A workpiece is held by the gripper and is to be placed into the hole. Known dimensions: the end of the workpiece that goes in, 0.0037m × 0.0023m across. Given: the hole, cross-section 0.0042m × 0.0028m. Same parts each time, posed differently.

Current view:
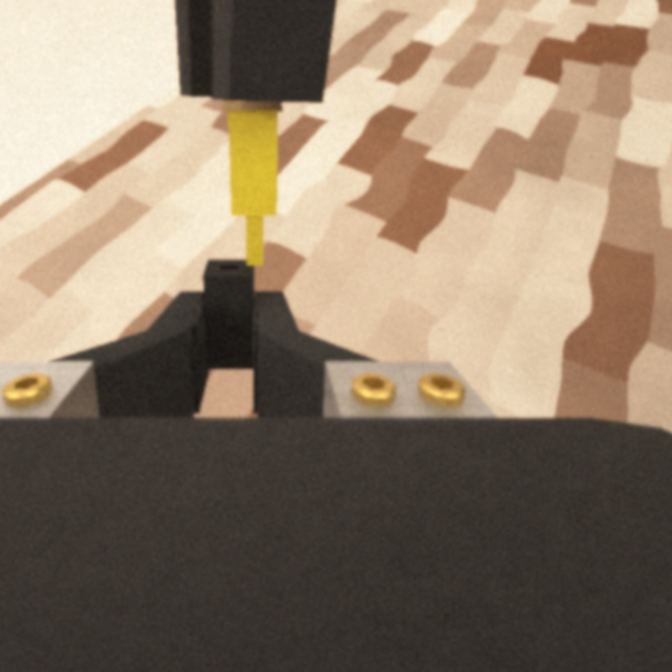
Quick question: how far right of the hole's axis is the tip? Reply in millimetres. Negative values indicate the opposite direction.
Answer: 5.6

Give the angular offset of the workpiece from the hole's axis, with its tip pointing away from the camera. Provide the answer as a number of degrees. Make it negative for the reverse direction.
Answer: -5
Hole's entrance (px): [229, 266]
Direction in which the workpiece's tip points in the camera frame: [0.00, 0.96, 0.29]

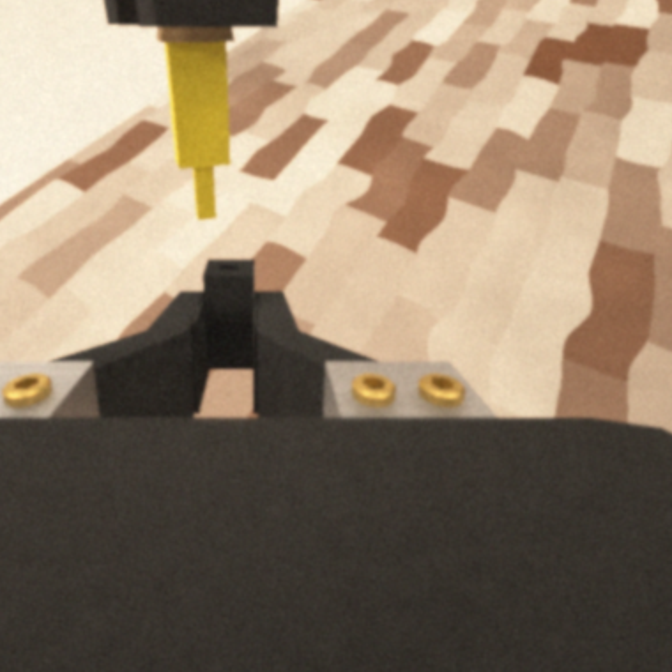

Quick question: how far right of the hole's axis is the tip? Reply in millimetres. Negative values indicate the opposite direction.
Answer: -4.4

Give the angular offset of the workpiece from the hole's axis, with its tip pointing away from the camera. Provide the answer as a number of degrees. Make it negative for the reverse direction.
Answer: 8
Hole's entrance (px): [229, 266]
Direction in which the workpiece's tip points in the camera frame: [-0.01, 0.86, 0.50]

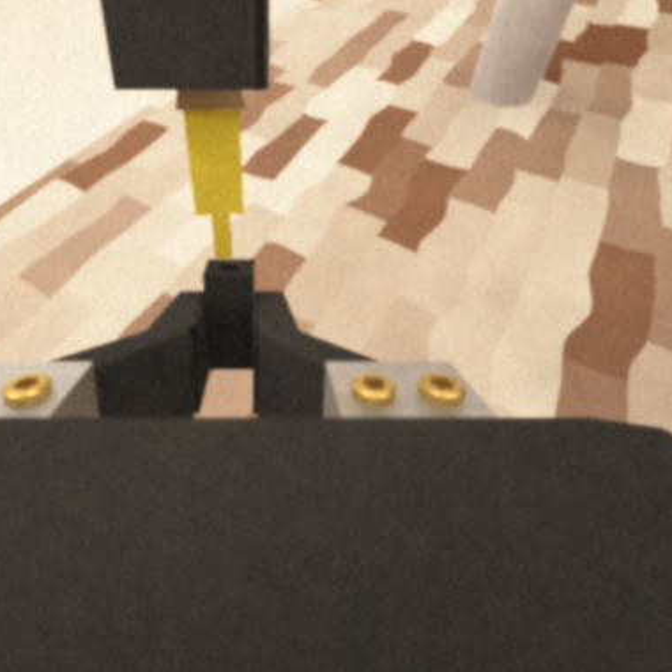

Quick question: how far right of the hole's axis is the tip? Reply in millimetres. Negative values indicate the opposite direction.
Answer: -1.2

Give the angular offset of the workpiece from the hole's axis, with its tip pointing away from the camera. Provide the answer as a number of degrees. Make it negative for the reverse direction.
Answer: 12
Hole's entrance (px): [229, 266]
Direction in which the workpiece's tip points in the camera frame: [0.01, 0.83, 0.56]

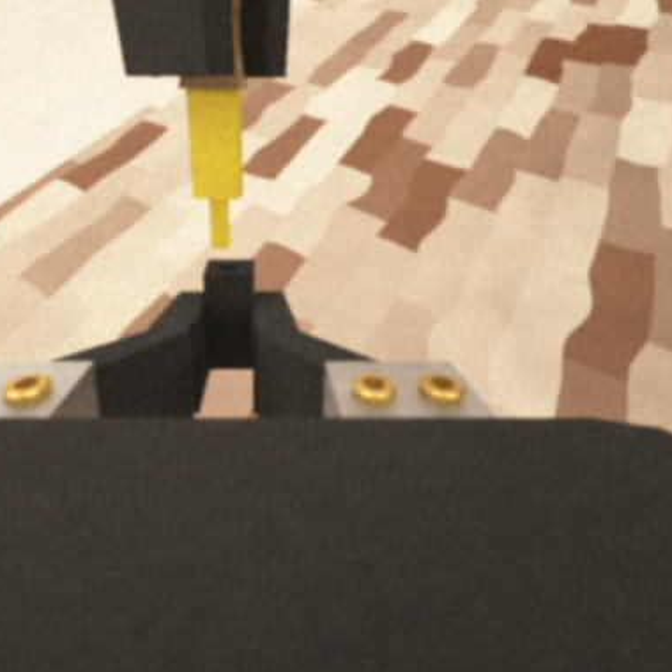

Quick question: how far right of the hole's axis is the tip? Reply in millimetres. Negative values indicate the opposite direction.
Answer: -1.8

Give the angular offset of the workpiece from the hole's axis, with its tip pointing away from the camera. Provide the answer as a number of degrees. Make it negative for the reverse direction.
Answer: 0
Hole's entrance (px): [229, 266]
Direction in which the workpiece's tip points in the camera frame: [0.00, 0.93, 0.38]

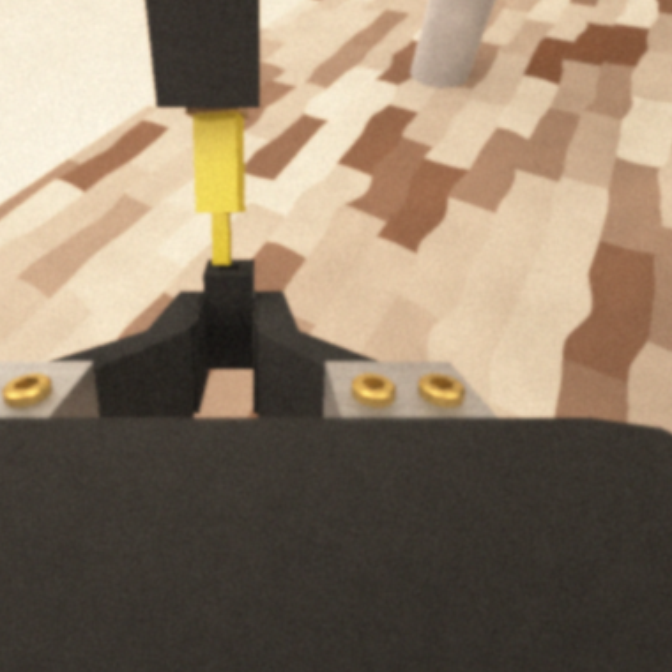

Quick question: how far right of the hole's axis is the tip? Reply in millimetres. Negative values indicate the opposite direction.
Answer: -1.6

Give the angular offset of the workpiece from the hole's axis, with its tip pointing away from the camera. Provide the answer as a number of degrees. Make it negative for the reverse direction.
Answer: -16
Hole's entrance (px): [229, 266]
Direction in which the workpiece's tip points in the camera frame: [0.02, 0.99, 0.11]

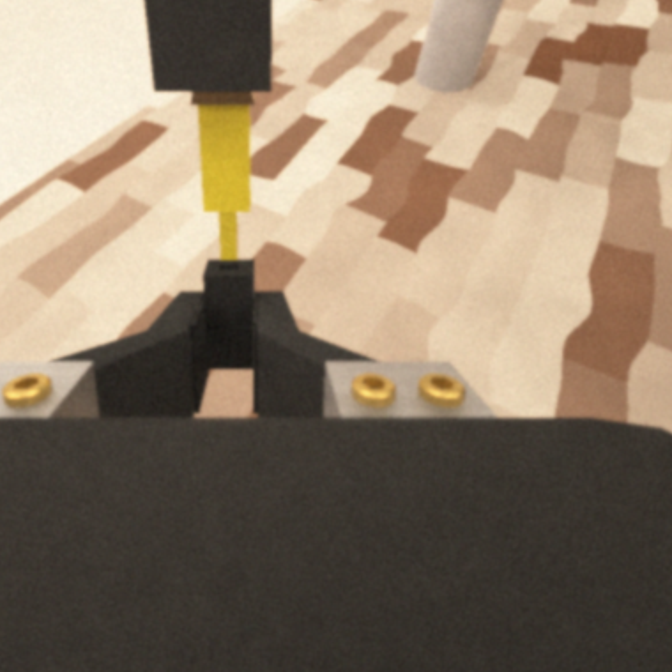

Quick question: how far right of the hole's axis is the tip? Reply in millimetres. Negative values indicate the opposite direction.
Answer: 0.0

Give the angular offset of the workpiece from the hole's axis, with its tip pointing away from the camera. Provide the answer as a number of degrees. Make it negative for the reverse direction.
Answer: 0
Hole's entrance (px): [229, 266]
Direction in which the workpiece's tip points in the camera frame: [0.00, 0.93, 0.38]

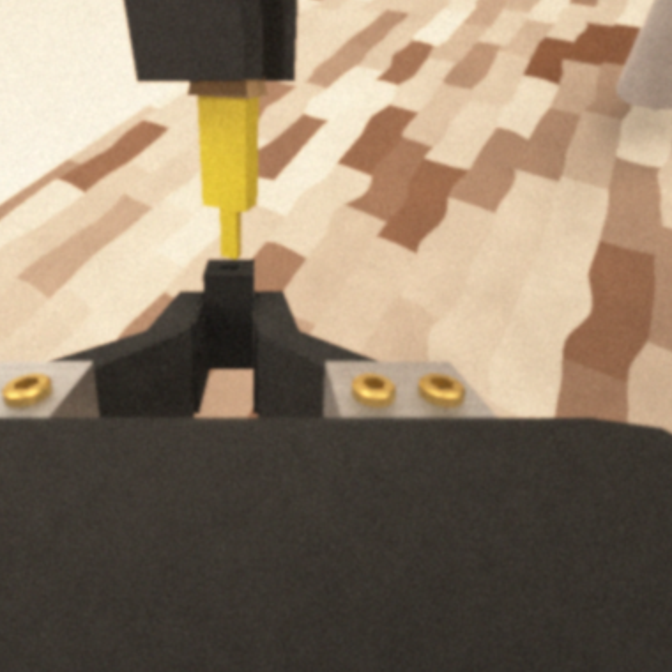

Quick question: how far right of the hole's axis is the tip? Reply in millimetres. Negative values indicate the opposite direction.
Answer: 0.4

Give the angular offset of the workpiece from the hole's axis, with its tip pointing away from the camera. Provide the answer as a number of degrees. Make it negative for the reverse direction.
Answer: 4
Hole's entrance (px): [229, 266]
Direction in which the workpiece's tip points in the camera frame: [-0.02, 0.90, 0.44]

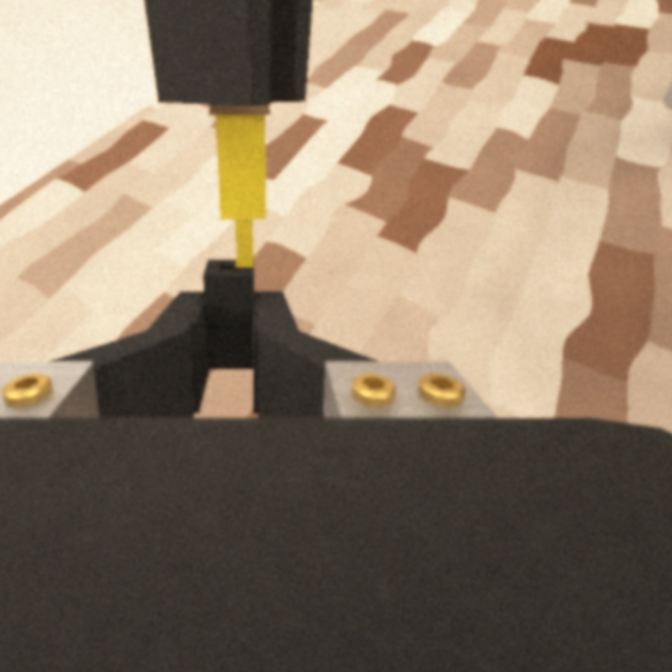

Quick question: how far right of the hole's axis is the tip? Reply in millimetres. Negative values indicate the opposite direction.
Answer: 3.4

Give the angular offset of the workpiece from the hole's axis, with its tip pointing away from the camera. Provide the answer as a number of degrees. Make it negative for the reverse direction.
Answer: -1
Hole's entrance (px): [229, 266]
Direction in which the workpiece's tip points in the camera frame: [0.01, 0.93, 0.36]
